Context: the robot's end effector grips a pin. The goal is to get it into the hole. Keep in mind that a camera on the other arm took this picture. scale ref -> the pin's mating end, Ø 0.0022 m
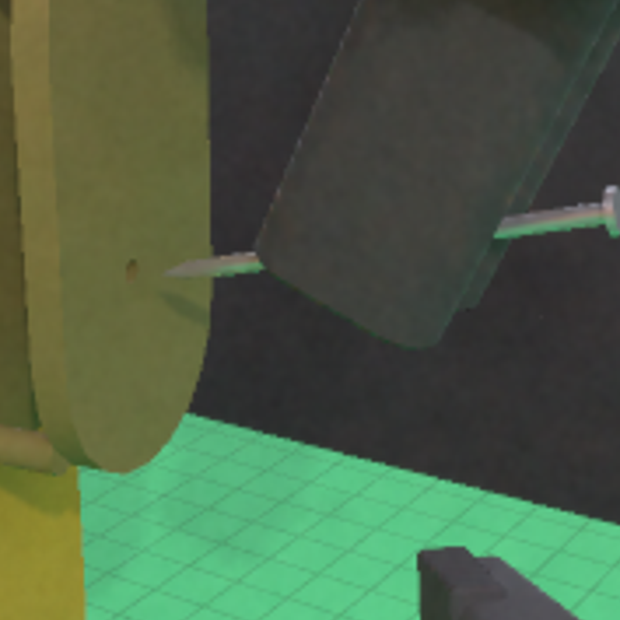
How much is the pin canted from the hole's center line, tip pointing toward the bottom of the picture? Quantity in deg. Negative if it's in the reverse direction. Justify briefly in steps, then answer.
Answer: Tip at (163, 274)
50 mm back along its center line: (573, 217)
If it were straight, that would be at (579, 331)
The difference has a component of 111.1 px toward the top of the picture
At about 9.6 px/mm, that's 111.1 / 9.6 = 11.6 mm
Its rear end leans asin(11.6 / 50) = 13° that way, so its tip points toward the bottom of the picture
Answer: +13
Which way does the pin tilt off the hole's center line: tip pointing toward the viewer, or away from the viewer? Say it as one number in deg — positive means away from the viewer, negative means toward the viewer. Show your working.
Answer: If it were straight, the pin would be seen about 63° from end-on
It's seen about 59° from end-on
Its rear end leans 63 - 59 = 4° toward the viewer, so its tip points away from the viewer
Answer: +4
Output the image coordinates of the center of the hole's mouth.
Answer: (131, 271)
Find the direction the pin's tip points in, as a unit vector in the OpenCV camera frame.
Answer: [-0.83, 0.08, 0.55]
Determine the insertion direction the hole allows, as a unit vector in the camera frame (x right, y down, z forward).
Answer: [-0.87, -0.15, 0.47]
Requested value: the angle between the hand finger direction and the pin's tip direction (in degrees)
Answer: 52°
